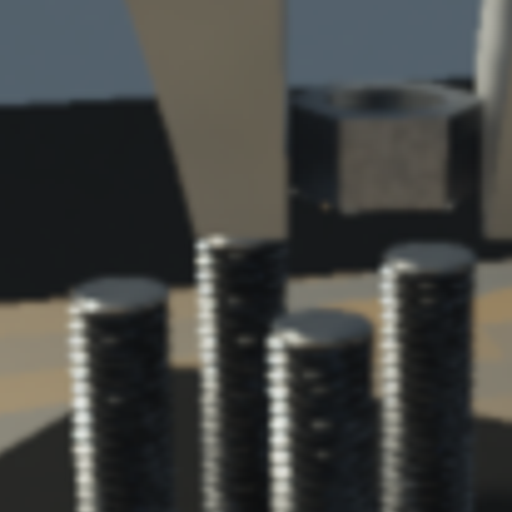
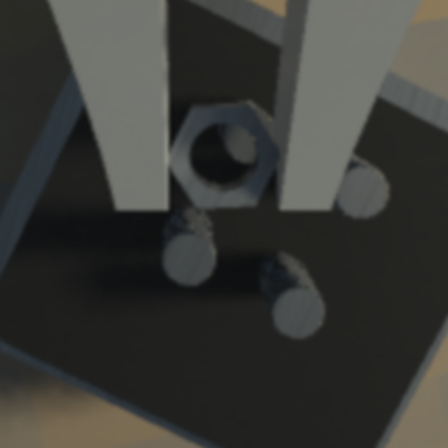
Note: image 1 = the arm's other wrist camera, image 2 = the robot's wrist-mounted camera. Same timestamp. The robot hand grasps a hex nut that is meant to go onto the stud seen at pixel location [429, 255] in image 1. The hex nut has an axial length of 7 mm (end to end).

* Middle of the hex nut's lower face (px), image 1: (384, 190)
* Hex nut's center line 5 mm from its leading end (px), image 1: (385, 123)
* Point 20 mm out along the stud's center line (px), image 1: (432, 17)
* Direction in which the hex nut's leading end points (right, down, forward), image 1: [0.00, 0.97, 0.25]
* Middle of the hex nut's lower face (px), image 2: (221, 151)
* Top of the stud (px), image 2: (188, 259)
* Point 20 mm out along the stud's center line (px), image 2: (189, 291)
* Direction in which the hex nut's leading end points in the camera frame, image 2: [0.00, -0.13, 0.99]
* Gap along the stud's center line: 10 mm
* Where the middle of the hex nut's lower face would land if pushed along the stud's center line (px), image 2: (219, 144)
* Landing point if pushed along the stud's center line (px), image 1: (384, 318)
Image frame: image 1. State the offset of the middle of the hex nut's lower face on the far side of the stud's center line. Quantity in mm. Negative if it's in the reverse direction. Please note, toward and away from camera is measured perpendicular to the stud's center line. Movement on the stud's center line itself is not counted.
-17
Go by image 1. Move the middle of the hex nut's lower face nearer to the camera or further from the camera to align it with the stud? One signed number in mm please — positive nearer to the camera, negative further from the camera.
-17
